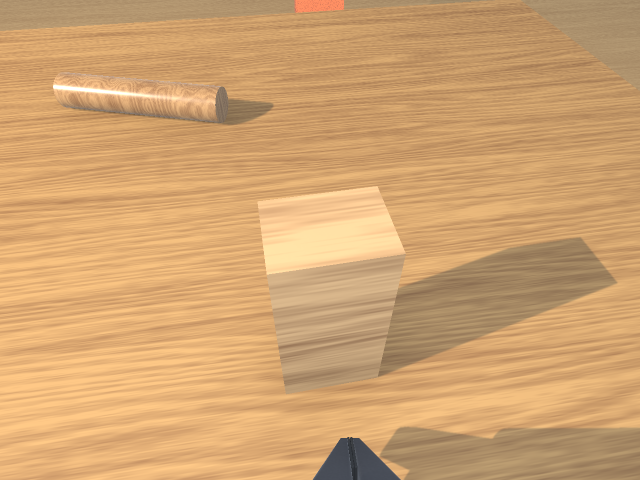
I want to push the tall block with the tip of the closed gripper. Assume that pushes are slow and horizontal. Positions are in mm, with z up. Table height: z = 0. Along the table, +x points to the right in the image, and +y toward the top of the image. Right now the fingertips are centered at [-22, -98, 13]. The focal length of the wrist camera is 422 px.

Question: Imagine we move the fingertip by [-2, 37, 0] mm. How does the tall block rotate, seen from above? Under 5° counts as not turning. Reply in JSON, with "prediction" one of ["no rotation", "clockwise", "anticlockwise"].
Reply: {"prediction": "anticlockwise"}

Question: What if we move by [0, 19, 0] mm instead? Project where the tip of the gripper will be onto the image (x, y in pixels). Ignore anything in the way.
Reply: [347, 396]

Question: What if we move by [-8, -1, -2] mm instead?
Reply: [327, 456]

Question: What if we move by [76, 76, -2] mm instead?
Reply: [503, 278]
